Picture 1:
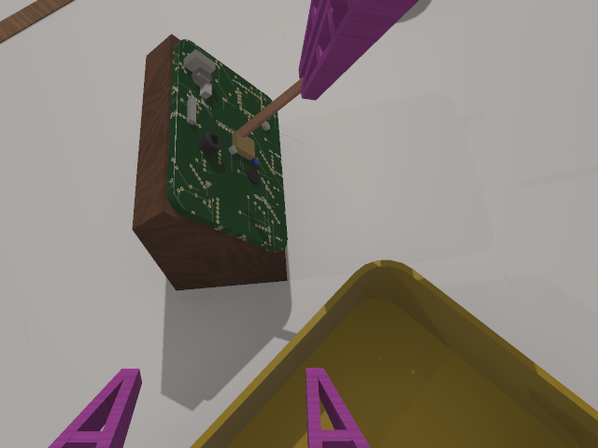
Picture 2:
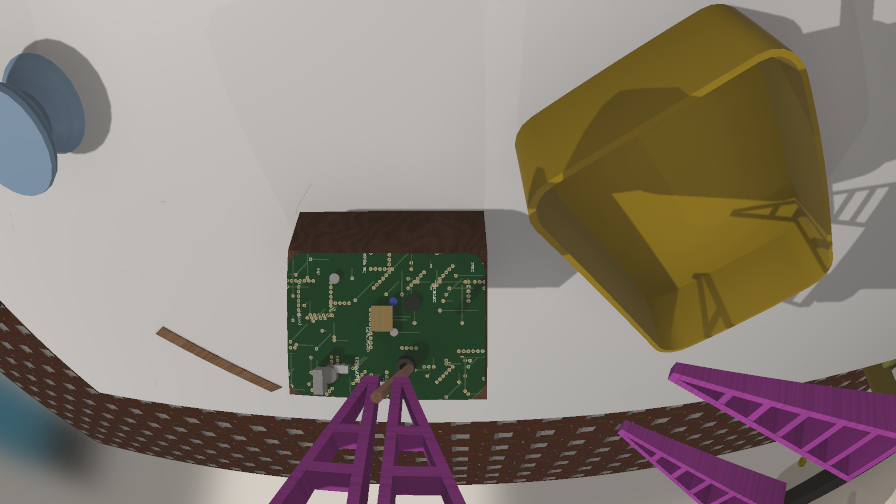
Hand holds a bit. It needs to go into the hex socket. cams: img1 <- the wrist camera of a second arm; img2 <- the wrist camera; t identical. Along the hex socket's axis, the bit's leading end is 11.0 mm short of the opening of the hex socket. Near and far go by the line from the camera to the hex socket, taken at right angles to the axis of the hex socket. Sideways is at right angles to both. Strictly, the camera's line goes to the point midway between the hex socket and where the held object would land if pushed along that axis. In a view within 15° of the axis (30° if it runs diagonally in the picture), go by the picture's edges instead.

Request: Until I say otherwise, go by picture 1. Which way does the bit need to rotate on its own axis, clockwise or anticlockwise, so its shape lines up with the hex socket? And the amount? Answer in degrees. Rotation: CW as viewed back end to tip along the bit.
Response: Clockwise, 16°
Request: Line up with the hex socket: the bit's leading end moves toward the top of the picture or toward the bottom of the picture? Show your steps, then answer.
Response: Tip at [241, 133], hex socket at [215, 139]
Gap along the axis ≈ 11.0 mm
Pushed straight in, it lands at [219, 147]
Its miss has a component of 8.8 px toward the bottom of the picture
Scale that way ≈ 2.85 px/mm
Offset = 8.8 / 2.85 = 3.1 mm
=> Up
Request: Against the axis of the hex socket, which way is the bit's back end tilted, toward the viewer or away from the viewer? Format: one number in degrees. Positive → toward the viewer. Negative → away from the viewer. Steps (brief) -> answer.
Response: If it were straight, the bit would be seen about 57° from end-on
It's seen about 62° from end-on
Its back end leans 62 - 57 = 5° away from the viewer, so its tip points toward the viewer
=> -5
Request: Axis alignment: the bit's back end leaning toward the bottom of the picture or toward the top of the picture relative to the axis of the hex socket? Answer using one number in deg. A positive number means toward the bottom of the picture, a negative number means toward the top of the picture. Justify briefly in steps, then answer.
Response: Tip at [241, 133]
20 mm back along its center line: [283, 100]
If it were straight, that would be at [284, 106]
The difference has a component of 6.0 px toward the top of the picture
At about 3.12 px/mm, that's 6.0 / 3.12 = 1.9 mm
Its back end leans asin(1.9 / 20) = 5° that way, so its tip points toward the bottom of the picture
=> -5
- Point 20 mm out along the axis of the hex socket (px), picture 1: [255, 113]
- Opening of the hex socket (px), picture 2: [404, 367]
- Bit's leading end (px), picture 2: [409, 368]
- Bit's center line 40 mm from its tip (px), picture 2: [377, 395]
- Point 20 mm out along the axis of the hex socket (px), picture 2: [399, 378]
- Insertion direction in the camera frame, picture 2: [-0.02, 0.07, 1.00]
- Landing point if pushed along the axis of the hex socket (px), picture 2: [411, 363]
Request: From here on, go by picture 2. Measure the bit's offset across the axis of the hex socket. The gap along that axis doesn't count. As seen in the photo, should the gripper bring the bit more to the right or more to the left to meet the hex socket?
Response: It should bring it more to the left.
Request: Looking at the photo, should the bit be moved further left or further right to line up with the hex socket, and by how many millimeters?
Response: Further left, 2.6 mm
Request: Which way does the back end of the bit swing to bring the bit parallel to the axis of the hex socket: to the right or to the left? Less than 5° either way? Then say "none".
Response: Right
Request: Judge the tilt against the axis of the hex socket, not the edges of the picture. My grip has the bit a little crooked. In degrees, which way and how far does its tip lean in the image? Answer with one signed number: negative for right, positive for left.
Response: -8°
